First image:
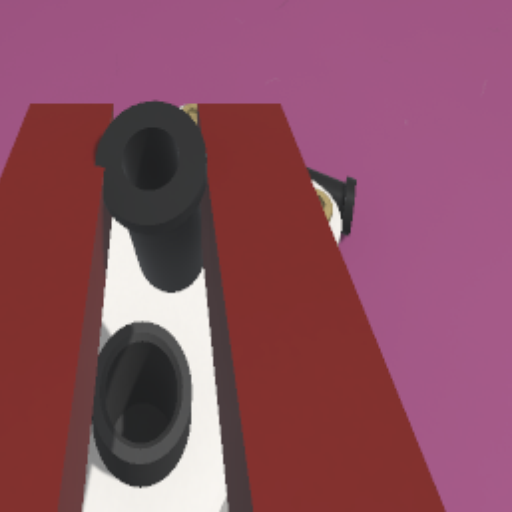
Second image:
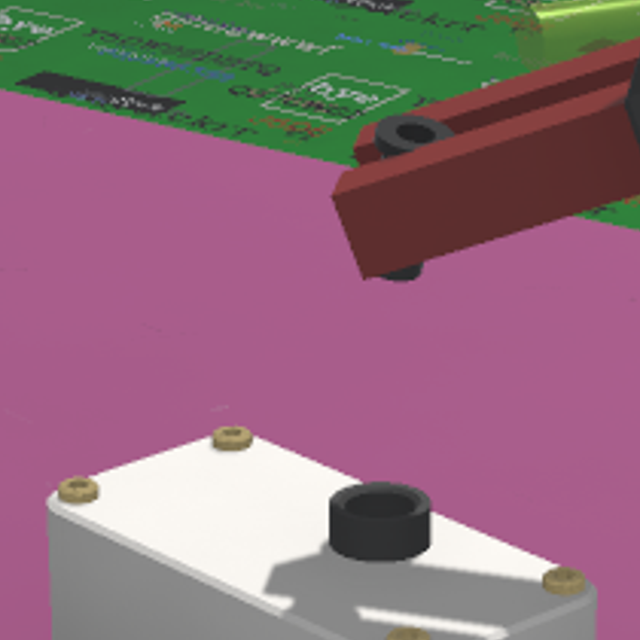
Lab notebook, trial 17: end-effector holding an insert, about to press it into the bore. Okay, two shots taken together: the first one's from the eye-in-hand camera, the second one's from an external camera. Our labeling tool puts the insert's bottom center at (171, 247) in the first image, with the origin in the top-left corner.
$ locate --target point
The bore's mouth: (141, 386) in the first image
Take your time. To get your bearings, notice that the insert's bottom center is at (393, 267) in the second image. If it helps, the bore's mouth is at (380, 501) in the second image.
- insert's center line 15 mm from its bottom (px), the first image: (157, 187)
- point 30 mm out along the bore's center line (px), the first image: (139, 257)
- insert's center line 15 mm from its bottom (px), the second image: (409, 173)
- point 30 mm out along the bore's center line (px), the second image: (379, 307)
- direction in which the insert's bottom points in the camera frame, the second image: [-0.15, 0.78, 0.60]
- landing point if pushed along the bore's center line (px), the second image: (393, 491)
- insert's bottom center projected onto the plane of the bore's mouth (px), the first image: (168, 399)
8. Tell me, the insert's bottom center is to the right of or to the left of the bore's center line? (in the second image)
right
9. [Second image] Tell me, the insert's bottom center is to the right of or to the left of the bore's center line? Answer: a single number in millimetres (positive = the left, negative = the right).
-2
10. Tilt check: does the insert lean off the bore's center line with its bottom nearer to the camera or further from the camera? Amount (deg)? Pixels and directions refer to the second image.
8.1° further
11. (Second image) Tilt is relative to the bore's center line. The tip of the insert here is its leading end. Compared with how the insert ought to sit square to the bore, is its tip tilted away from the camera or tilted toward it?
Away from the camera
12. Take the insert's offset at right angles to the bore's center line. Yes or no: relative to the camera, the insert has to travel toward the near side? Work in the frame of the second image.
Yes
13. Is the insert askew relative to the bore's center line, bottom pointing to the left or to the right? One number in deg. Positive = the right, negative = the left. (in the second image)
-8.7
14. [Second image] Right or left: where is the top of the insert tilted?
right
